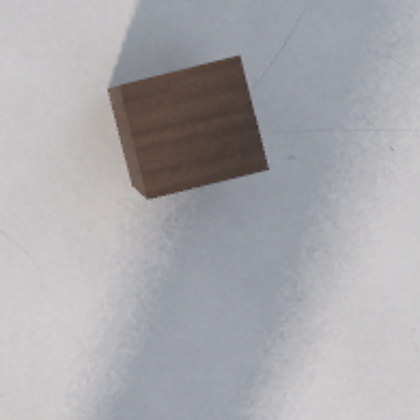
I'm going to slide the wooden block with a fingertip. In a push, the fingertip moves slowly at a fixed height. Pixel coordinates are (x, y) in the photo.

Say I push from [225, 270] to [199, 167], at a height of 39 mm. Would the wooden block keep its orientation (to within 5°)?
Yes
